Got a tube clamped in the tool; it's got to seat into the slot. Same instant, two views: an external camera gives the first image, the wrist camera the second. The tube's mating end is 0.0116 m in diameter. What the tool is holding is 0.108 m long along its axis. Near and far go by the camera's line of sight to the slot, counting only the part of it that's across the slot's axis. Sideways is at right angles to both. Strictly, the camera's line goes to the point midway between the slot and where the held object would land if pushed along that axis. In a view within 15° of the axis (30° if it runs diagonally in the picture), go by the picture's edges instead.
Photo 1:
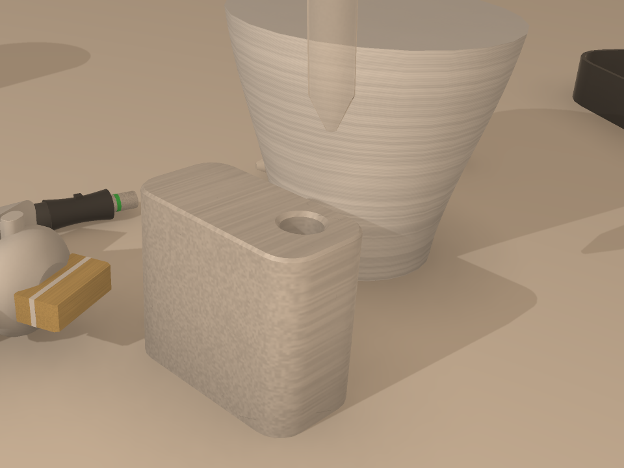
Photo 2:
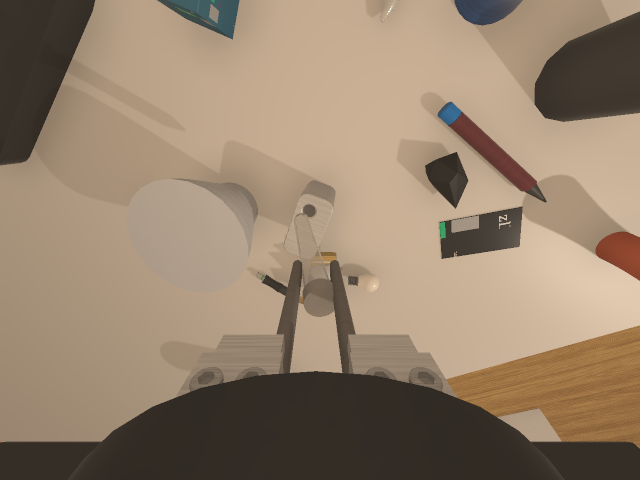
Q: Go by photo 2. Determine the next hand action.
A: Swing the tube's rear end 12 deg left and 8 deg away from the camera, pivoting on its tip. Shift the tube 4.9 mm right and 3.3 mm away from the camera. Then guide it straight in.
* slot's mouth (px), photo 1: [302, 222]
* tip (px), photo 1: [331, 128]
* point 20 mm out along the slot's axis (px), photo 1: [306, 152]
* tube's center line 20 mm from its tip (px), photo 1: [331, 58]
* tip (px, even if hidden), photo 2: [300, 216]
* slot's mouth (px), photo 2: [308, 211]
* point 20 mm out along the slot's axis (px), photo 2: [305, 219]
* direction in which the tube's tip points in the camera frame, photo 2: [-0.14, -0.39, 0.91]
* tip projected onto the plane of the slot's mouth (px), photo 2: [305, 205]
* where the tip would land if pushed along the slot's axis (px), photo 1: [324, 222]
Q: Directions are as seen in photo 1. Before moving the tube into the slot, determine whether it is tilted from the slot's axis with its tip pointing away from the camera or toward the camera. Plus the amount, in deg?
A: 14 deg away
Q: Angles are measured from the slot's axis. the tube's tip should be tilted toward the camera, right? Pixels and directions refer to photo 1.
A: yes
